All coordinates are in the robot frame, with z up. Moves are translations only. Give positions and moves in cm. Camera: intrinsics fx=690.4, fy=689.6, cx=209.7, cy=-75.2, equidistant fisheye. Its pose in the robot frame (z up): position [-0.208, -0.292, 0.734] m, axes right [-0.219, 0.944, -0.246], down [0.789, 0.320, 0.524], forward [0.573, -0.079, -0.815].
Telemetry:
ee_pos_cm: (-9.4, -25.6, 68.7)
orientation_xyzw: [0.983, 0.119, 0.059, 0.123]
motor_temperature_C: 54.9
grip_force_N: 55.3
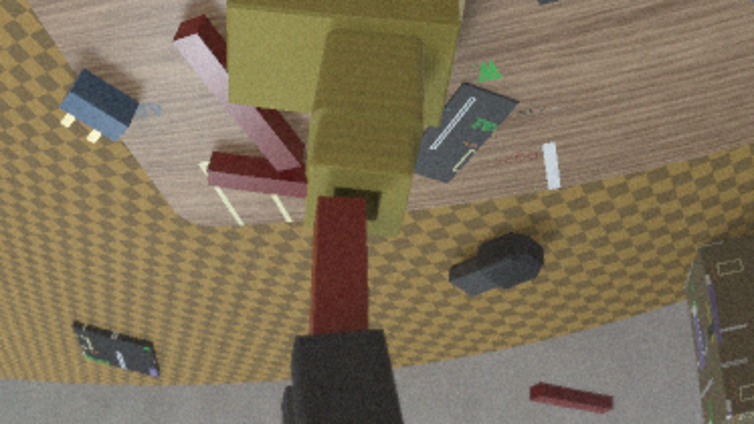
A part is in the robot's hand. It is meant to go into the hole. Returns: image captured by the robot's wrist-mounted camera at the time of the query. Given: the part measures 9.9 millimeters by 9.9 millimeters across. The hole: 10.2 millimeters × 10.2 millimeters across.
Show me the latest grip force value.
55.3 N
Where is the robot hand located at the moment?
(-9.4, -25.6, 68.7)
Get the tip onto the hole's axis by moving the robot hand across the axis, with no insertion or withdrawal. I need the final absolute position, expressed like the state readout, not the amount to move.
(-9.4, -25.3, 68.7)
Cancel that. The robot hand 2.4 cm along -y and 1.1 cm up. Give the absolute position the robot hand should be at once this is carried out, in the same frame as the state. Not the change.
(-9.4, -28.0, 69.8)
